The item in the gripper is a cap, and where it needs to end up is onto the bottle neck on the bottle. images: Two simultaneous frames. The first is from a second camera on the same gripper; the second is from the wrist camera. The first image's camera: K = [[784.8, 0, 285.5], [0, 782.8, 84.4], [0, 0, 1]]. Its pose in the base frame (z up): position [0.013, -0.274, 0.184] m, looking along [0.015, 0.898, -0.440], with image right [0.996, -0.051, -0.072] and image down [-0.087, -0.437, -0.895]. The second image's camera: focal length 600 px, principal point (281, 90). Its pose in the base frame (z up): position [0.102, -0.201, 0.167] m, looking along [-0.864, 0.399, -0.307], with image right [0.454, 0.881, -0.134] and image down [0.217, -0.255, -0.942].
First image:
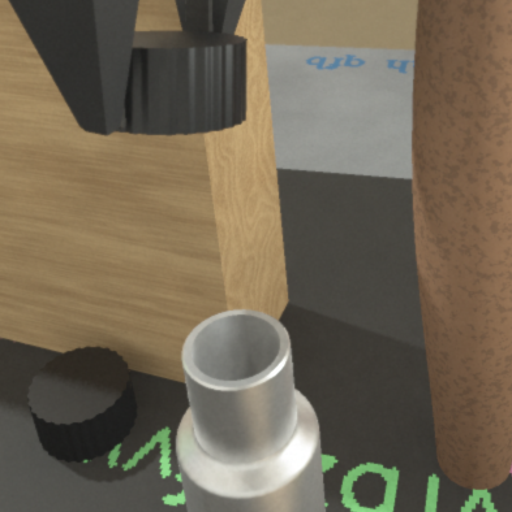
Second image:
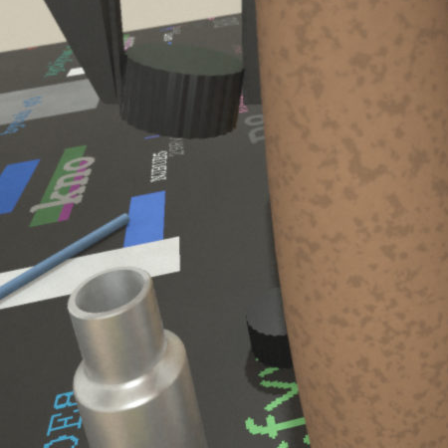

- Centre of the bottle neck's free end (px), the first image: (235, 346)
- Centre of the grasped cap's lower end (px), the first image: (170, 117)
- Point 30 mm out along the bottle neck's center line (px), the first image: (210, 156)
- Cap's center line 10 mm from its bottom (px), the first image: (169, 48)
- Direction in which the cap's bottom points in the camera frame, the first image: [-0.02, 0.98, 0.17]
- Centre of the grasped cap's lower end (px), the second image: (179, 116)
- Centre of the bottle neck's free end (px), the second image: (110, 290)
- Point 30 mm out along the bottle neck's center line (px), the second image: (68, 133)
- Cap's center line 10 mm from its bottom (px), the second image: (185, 65)
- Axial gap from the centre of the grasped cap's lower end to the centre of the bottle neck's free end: 25.1 mm
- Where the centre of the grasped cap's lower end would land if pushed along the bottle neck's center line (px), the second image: (202, 233)
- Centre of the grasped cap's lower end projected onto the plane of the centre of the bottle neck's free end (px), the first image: (192, 256)

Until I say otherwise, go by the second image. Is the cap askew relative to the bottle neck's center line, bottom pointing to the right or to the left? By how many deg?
17° left

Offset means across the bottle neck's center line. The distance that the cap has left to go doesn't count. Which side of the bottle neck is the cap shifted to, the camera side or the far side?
The far side, 10.2 mm.

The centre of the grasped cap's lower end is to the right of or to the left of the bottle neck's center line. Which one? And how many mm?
18.6 mm right

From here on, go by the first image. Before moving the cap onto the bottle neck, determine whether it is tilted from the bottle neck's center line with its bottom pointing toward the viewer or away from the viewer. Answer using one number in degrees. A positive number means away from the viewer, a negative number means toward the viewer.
-15

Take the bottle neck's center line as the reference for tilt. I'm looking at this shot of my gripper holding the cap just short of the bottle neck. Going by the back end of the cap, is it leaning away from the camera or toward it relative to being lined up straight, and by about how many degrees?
Away from the camera, 15°

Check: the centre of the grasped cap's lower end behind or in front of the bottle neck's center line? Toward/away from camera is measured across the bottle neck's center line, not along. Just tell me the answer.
Behind

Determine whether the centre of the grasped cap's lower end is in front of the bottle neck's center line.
No
